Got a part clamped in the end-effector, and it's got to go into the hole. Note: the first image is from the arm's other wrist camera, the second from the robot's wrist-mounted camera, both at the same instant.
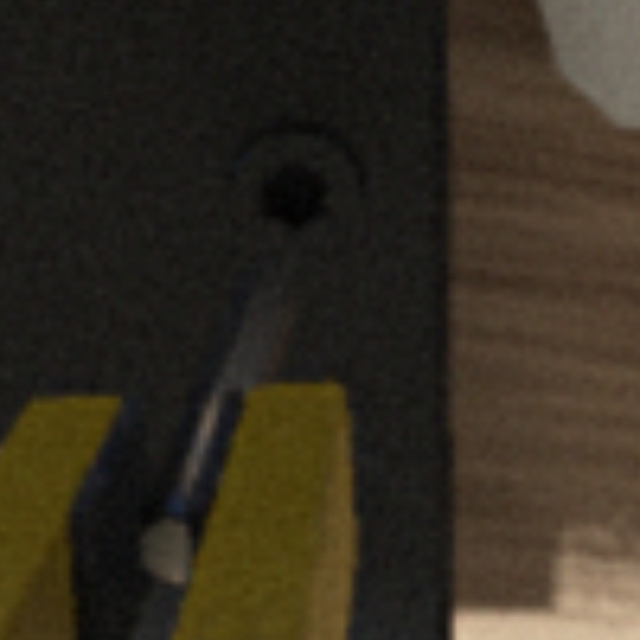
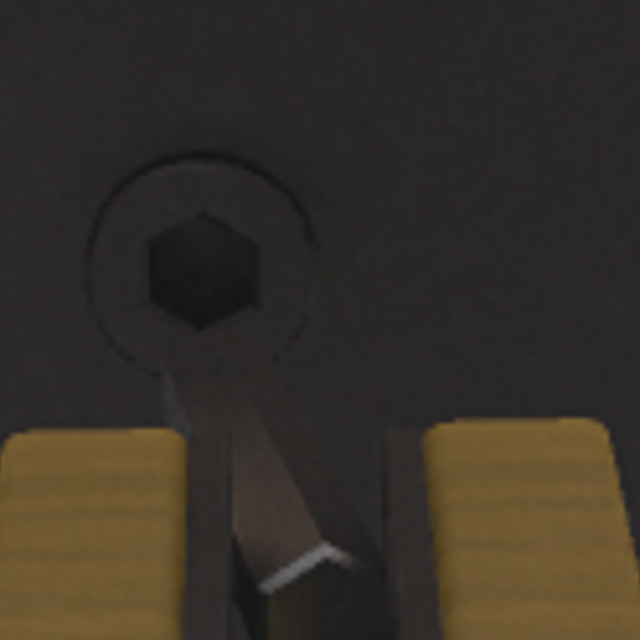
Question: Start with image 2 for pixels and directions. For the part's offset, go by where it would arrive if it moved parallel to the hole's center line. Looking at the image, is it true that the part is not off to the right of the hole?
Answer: No
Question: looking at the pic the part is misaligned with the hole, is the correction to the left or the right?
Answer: to the left
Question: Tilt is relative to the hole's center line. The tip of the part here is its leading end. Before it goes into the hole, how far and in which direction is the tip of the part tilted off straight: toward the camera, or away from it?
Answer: 4.7° away from the camera
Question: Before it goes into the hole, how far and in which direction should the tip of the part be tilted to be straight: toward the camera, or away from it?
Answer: 4.7° toward the camera
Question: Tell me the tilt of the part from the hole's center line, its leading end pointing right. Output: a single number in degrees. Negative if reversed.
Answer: -7.2
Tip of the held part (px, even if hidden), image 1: (271, 285)
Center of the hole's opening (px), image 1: (295, 200)
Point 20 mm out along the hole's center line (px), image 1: (284, 282)
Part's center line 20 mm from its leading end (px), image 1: (228, 400)
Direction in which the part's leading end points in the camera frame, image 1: [0.12, -0.27, 0.95]
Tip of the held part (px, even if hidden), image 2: (214, 381)
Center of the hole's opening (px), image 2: (201, 277)
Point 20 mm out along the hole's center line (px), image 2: (193, 377)
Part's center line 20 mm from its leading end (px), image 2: (260, 480)
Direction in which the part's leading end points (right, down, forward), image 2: [-0.15, -0.23, 0.96]
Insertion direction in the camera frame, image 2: [-0.02, -0.31, 0.95]
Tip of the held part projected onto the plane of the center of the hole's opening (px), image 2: (219, 277)
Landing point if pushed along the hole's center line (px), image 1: (284, 200)
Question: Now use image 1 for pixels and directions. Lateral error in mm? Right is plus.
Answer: -1.1 mm
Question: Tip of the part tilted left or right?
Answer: Right
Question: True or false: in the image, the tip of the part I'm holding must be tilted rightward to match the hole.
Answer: False
